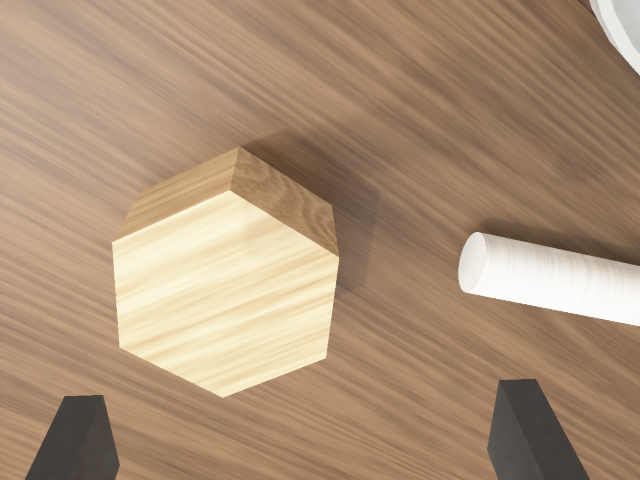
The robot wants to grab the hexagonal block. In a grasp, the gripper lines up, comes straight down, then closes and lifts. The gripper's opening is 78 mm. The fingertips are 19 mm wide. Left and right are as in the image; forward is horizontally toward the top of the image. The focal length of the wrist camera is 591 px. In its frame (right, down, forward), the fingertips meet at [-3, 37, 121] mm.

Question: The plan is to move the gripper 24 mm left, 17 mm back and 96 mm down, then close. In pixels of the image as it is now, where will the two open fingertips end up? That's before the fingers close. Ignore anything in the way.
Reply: [122, 263] and [339, 256]

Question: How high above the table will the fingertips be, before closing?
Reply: 11 mm

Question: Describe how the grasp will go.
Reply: It's held firmly, and lifts cleanly.

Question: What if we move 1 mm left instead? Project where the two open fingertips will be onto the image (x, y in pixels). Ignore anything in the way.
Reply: [104, 429] and [485, 414]

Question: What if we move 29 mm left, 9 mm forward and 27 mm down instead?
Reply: [10, 318] and [343, 307]
